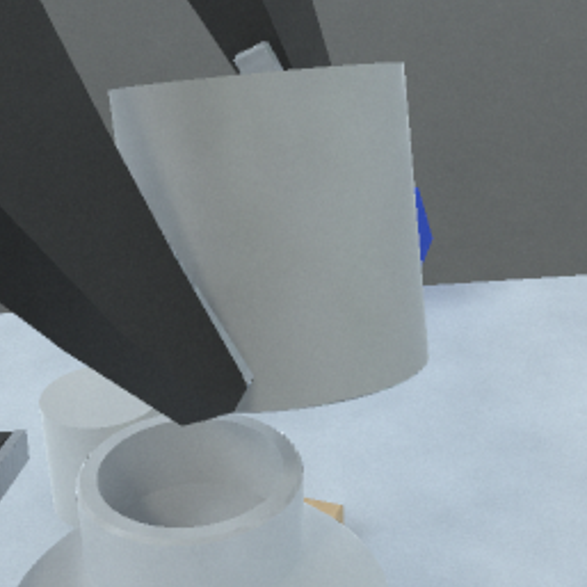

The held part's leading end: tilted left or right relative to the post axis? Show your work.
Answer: Leading end at [290, 371]
30 mm back along its center line: [259, 92]
If it were straight, that would be at [286, 102]
The difference has a component of 23.3 px left
At about 10.01 px/mm, that's 23.3 / 10.01 = 2.3 mm
Its rear end leans asin(2.3 / 30) = 4° that way, so its leading end points right
Answer: Right
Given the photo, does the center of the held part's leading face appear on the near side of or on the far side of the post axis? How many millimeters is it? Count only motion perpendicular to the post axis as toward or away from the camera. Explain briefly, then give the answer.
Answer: Leading end at [290, 371], post at [191, 468]
Gap along the axis ≈ 13.4 mm
Pushed straight on, it lands at [292, 471]
Its miss has a component of 8.8 px to the near side
Scale that way ≈ 5.11 px/mm
Offset = 8.8 / 5.11 = 1.7 mm
Answer: 1.7 mm to the near side
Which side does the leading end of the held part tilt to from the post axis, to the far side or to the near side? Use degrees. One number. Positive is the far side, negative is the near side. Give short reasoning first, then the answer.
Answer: If it were straight, the held part would be seen about 60° from end-on
It's seen about 75° from end-on
Its rear end leans 75 - 60 = 15° to the far side, so its leading end points to the near side
Answer: -15
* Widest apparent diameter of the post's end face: 219 px
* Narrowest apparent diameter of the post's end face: 126 px
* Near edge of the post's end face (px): [188, 538]
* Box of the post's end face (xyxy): [80, 410, 298, 538]
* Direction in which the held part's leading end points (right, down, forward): [0.09, 0.98, 0.20]
